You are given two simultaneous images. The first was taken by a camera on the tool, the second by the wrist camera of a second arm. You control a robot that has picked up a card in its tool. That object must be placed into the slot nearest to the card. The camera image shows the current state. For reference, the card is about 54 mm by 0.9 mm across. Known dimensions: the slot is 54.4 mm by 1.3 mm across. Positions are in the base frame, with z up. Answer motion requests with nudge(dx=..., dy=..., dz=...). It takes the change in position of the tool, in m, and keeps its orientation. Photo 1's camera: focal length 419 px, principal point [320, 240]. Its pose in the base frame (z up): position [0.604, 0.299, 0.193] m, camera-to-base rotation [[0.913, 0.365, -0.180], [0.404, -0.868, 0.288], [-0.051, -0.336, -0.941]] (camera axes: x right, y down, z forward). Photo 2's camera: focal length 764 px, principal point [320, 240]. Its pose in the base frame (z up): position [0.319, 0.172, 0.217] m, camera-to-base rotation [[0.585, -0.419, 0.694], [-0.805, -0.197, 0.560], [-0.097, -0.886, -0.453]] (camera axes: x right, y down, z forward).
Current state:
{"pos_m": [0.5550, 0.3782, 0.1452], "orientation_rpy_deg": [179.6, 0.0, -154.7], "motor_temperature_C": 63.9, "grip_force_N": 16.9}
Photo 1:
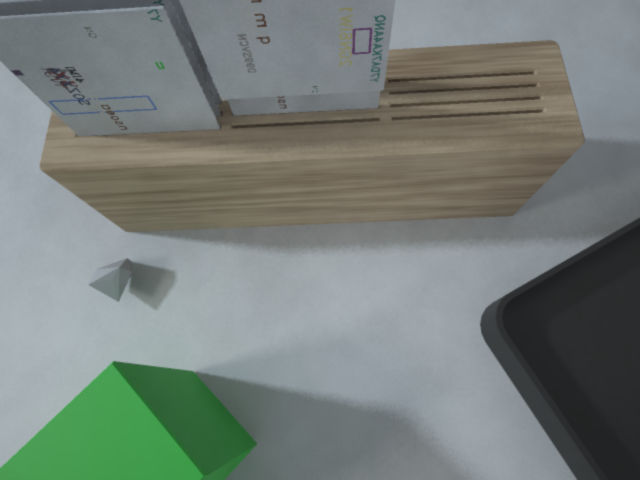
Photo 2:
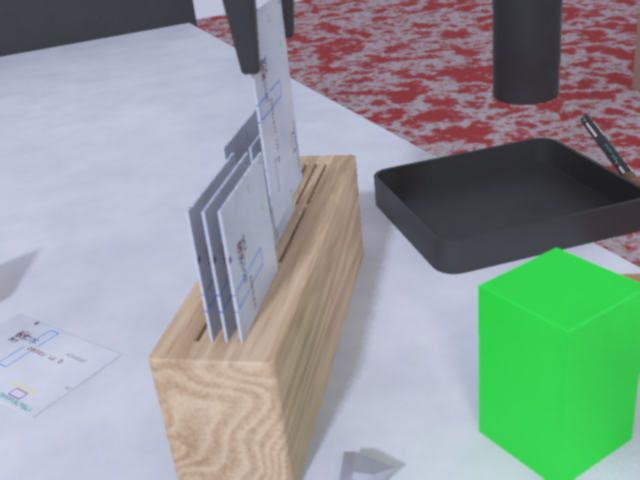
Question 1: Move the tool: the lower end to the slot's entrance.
nudge(dx=0.0000, dy=-0.0001, dz=-0.0153)
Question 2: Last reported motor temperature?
63.9 C
